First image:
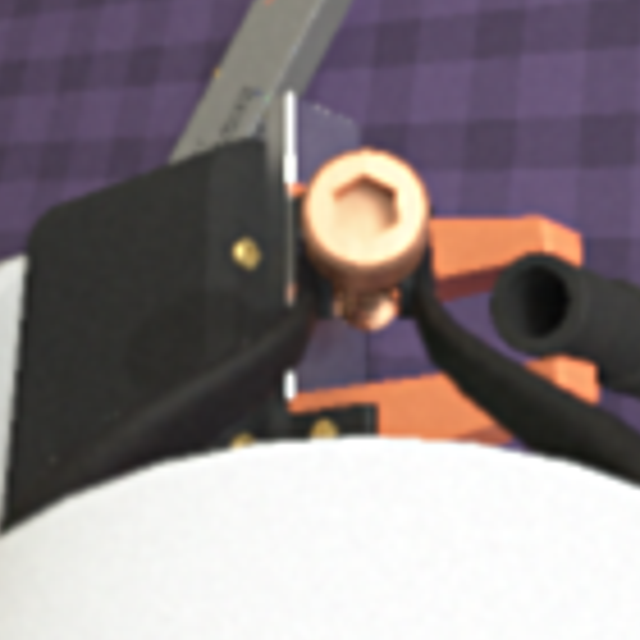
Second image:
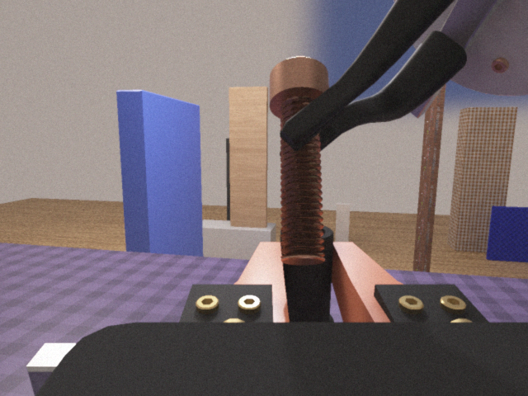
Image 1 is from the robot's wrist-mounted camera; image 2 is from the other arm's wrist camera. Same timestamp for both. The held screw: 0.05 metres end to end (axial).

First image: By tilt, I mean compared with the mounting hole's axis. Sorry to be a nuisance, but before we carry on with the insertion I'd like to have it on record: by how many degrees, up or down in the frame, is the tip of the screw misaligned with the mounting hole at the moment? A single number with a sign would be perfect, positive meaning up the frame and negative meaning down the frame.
-13°
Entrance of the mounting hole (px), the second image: (306, 230)
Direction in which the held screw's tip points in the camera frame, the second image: [-0.01, 0.94, -0.33]
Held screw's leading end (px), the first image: (365, 301)
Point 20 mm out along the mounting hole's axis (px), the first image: (472, 275)
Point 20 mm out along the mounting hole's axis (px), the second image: (308, 164)

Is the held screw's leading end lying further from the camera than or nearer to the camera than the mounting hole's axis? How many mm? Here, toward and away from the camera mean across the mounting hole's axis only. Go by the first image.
Further, 27 mm
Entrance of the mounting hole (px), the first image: (535, 301)
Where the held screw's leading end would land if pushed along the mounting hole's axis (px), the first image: (374, 304)
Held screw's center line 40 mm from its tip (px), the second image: (299, 106)
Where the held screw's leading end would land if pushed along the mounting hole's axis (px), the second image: (302, 273)
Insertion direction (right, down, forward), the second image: [0.00, 0.97, 0.25]

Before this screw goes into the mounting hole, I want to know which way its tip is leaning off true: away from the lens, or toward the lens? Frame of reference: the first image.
Away from the lens
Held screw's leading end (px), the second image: (302, 261)

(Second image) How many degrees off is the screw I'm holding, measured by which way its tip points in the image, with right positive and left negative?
3°
